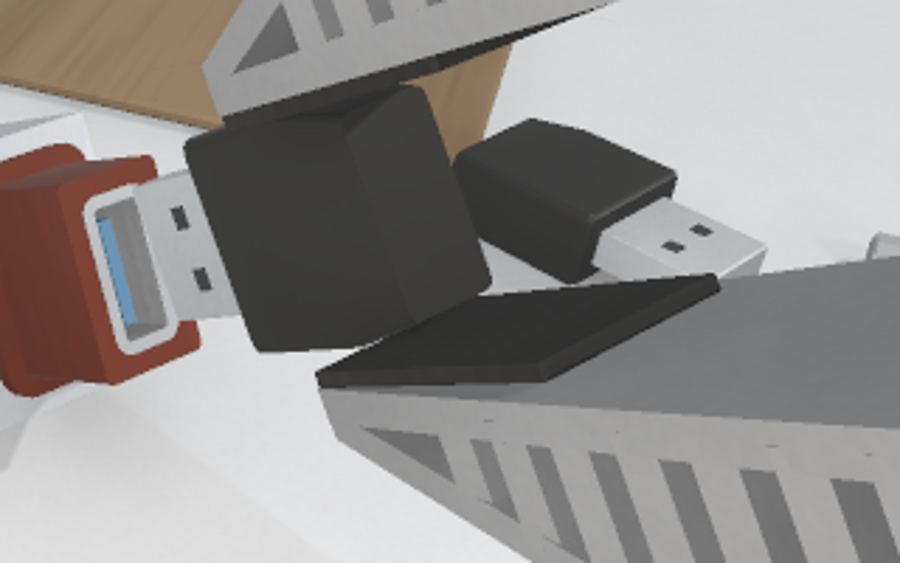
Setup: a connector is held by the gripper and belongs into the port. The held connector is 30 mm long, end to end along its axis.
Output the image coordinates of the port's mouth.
(131, 269)
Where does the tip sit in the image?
(174, 246)
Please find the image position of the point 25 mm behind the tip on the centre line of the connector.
(371, 210)
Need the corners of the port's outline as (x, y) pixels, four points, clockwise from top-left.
(93, 210), (134, 195), (168, 326), (128, 343)
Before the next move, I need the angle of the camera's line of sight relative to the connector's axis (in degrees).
33°
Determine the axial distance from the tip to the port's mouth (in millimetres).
6.8 mm
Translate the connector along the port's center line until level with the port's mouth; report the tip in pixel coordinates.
(125, 248)
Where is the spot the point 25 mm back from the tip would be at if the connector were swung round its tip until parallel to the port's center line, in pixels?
(399, 242)
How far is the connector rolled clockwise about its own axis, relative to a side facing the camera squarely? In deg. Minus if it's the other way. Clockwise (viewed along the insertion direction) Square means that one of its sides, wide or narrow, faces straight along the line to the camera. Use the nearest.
-11
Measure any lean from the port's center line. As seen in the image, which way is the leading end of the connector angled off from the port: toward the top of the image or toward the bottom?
bottom
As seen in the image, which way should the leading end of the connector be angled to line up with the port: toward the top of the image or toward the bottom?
top
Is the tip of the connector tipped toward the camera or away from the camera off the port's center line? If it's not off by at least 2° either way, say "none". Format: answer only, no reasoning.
away
